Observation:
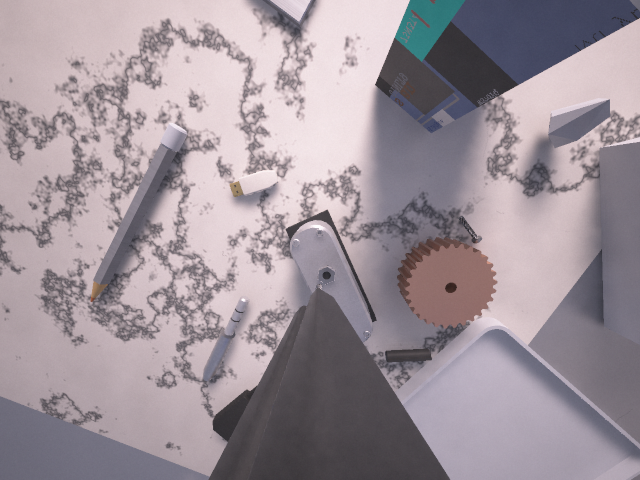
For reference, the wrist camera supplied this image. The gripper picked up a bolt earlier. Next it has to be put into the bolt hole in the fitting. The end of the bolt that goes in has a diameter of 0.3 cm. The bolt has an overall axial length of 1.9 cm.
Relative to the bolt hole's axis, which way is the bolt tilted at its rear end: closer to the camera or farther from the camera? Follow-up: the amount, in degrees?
Hard to tell from this view: somewhere between 60° closer and 22° farther. I'd look again from closer, or from another side.
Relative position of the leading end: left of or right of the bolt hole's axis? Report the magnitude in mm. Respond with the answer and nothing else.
Left, 3.1 mm
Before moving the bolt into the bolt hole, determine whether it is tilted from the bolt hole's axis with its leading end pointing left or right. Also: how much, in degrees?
Unclear from this view: probably between 33° left and 45° right. I'd look again from closer, or from another side.
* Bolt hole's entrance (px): (326, 275)
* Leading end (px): (319, 286)
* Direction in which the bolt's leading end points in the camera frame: [0.09, -0.36, 0.93]
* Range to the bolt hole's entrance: 13.2 cm
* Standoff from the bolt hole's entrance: 15.8 mm
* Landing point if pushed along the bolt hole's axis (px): (320, 274)
